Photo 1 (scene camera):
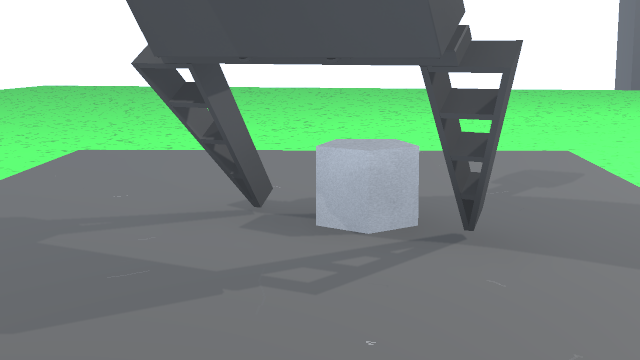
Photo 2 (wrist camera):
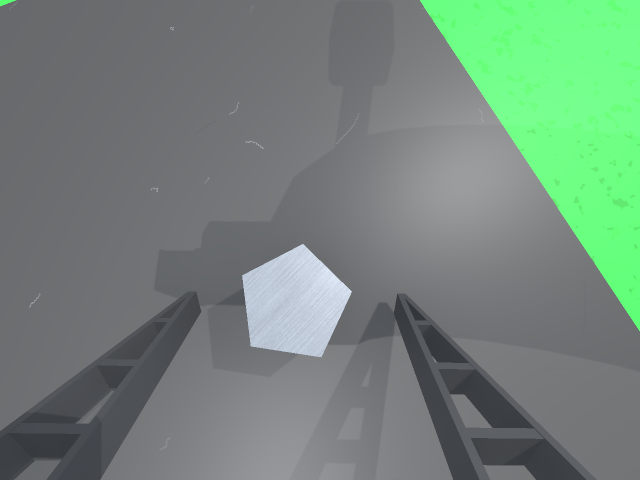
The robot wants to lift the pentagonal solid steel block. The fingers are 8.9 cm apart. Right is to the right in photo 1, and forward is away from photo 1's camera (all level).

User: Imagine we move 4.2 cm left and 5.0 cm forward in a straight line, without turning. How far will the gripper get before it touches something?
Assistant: About 2.5 cm
